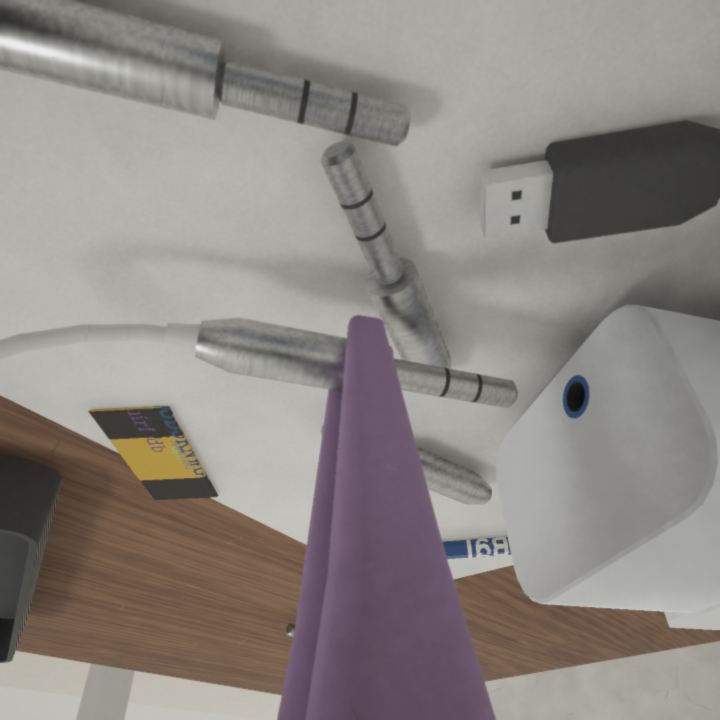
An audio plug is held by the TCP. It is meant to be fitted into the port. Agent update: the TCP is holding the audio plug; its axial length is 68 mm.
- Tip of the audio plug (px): [512, 394]
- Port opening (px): [575, 396]
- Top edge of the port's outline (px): [577, 381]
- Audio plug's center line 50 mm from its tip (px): [291, 355]
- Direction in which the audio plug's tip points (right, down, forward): [0.96, 0.17, 0.23]
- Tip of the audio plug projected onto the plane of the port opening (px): [579, 404]

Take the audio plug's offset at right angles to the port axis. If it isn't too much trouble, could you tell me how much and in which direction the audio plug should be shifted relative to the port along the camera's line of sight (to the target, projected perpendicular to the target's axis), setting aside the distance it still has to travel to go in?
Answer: 2.0 mm away from the camera

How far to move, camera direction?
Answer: 2.0 mm away from the camera.

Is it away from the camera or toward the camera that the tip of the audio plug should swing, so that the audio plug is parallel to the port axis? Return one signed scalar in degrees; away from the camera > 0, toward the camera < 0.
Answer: -1

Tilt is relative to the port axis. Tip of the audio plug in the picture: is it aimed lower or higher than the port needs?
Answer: lower

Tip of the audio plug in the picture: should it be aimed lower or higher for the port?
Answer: higher
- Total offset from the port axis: 2.6 mm
